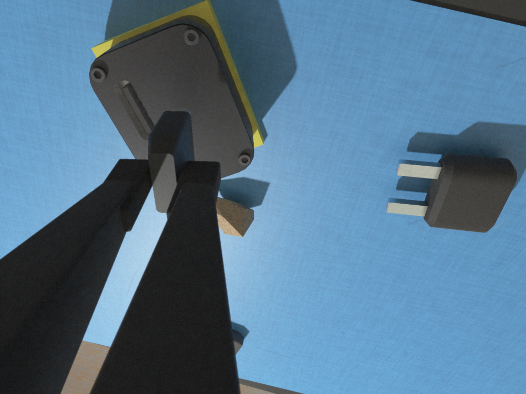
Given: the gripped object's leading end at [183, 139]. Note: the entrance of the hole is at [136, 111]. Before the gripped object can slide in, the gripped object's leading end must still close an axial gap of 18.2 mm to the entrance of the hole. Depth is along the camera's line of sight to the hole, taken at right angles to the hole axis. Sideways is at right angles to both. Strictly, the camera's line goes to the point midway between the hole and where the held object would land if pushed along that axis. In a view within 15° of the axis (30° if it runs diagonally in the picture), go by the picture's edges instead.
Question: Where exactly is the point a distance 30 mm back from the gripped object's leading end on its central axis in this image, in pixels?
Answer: [164, 184]

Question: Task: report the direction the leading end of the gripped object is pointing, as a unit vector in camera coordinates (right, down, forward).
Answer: [0.01, -0.55, 0.83]

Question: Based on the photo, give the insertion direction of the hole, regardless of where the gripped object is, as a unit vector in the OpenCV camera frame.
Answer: [-0.06, -0.53, 0.84]

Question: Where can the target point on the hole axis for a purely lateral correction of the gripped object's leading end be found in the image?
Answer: [125, 129]

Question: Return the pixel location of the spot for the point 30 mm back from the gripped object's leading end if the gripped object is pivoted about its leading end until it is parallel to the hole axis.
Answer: [171, 181]

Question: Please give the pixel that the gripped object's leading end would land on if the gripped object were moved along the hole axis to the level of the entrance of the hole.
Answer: [189, 121]

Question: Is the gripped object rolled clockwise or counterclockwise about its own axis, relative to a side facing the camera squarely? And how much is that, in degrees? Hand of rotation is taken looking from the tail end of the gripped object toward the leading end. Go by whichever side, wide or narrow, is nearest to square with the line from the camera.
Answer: counterclockwise, 25°

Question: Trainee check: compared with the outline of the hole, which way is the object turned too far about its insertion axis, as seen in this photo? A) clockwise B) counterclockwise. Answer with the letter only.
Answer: A

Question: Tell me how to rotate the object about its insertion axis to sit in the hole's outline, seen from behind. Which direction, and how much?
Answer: Counterclockwise, 21 degrees

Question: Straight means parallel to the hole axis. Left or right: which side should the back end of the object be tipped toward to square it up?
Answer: Right

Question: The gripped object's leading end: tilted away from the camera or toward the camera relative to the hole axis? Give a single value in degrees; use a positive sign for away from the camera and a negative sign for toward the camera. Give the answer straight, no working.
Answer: -3

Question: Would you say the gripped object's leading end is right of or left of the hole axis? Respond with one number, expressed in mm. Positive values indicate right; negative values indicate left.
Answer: 19.2
